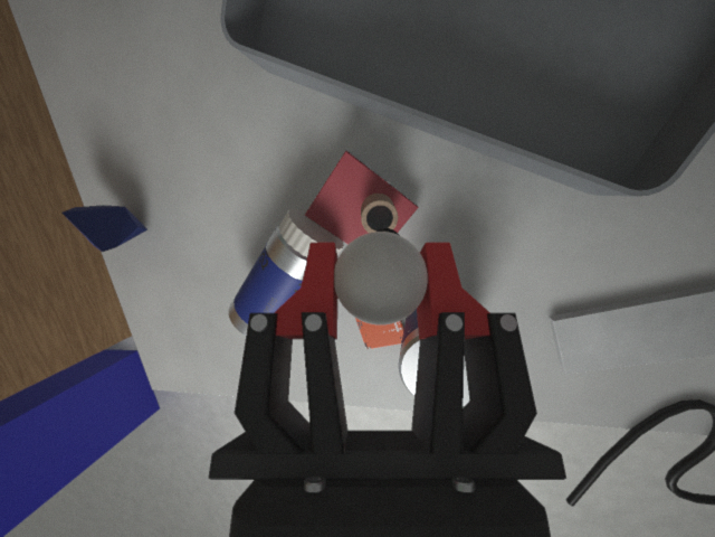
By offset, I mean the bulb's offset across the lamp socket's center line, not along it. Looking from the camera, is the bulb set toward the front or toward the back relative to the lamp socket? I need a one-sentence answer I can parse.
It is set toward the front.
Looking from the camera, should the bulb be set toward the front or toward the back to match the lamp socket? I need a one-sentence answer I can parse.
It should be set toward the back.
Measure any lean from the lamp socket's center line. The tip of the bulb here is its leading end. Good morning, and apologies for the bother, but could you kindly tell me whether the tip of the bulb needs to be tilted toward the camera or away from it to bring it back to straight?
Toward
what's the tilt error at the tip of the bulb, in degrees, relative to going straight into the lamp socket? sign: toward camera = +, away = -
-3°
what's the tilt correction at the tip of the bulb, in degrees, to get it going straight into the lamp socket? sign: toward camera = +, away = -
+3°
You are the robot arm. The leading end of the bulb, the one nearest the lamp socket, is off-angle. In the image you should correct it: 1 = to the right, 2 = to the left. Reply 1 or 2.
2
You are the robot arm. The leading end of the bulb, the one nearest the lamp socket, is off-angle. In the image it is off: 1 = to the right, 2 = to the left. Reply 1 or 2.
1
